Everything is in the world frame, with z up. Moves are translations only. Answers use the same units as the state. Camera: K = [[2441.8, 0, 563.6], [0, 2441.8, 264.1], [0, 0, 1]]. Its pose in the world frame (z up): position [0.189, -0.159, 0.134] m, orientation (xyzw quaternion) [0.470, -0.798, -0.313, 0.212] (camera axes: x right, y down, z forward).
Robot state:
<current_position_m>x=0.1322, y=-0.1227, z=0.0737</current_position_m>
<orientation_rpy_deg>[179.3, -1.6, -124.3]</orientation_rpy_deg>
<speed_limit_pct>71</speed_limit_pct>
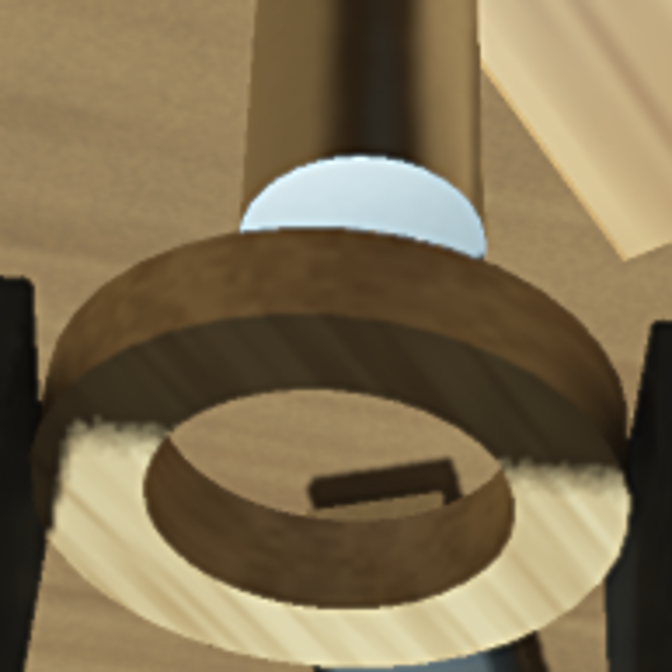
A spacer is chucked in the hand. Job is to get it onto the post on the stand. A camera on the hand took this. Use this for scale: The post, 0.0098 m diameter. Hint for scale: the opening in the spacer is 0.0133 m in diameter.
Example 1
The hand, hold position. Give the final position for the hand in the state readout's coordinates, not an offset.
x=0.1322, y=-0.1227, z=0.0737
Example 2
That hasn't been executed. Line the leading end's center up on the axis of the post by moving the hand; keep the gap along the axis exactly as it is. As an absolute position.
x=0.1318, y=-0.1233, z=0.0737
